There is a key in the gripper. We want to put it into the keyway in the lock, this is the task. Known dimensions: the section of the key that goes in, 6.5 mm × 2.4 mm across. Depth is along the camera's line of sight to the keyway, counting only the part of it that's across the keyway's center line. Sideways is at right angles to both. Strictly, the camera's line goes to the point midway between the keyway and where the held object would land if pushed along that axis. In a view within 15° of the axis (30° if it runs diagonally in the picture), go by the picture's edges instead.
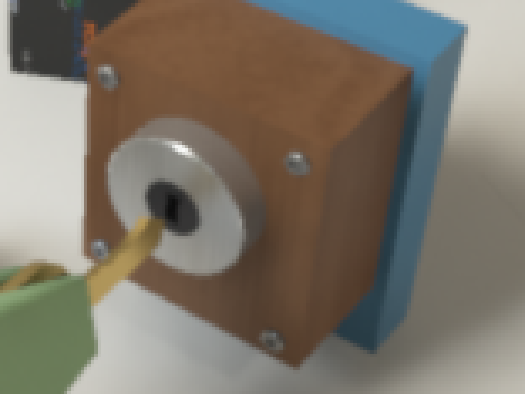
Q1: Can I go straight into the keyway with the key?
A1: Not yet. Turn the key 22° clockwise, as seen from its back end. Then slide it straight in.
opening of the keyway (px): (172, 208)
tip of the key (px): (158, 222)
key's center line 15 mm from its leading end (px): (111, 265)
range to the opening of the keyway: 32.3 cm
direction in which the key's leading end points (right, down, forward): [0.67, -0.52, 0.53]

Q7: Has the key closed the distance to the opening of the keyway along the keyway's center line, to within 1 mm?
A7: no
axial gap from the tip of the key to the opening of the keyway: 5 mm
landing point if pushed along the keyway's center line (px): (173, 208)
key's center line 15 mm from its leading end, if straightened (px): (111, 265)
